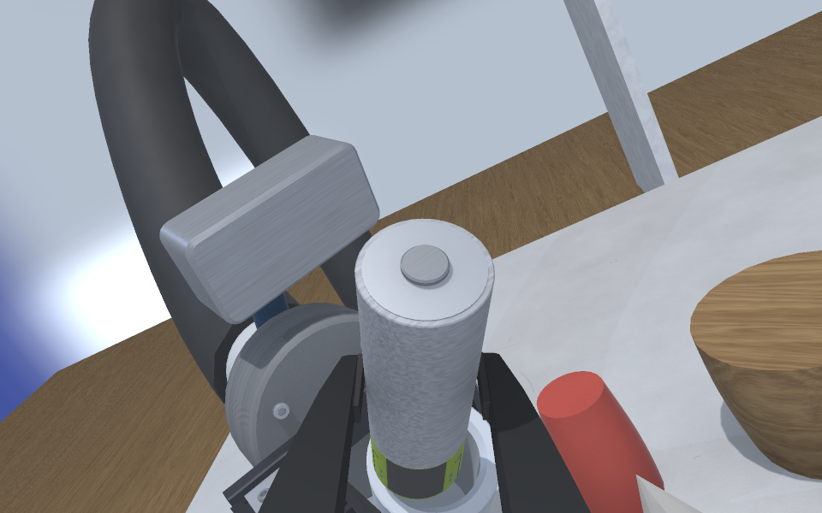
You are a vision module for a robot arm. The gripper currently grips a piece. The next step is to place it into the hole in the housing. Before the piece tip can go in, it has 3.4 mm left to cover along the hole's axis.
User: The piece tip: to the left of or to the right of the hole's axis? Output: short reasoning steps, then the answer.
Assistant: Leading end at [417, 455], hole at [433, 456]
Gap along the axis ≈ 3.4 mm
Pushed straight in, it lands at [417, 460]
Its miss has a component of 16.4 px left
Scale that way ≈ 4.18 px/mm
Offset = 16.4 / 4.18 = 3.9 mm
Answer: left

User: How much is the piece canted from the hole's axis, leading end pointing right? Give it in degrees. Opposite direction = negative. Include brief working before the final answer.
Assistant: Leading end at [417, 455]
50 mm back along its center line: [421, 340]
If it were straight, that would be at [413, 353]
The difference has a component of 8.2 px right
At about 5.8 px/mm, that's 8.2 / 5.8 = 1.4 mm
Its tail end leans asin(1.4 / 50) = 2° that way, so its leading end points left
Answer: -2

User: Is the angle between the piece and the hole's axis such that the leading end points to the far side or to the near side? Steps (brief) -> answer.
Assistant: If it were straight, the piece would be seen about 19° from end-on
It's seen about 23° from end-on
Its tail end leans 23 - 19 = 4° to the far side, so its leading end points to the near side
Answer: near side

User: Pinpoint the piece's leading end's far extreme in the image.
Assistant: [417, 413]

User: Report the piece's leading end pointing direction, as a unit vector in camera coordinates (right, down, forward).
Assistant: [-0.02, 0.64, 0.77]

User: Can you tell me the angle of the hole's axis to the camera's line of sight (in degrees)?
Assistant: 19°

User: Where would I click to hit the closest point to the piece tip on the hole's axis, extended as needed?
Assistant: [433, 452]
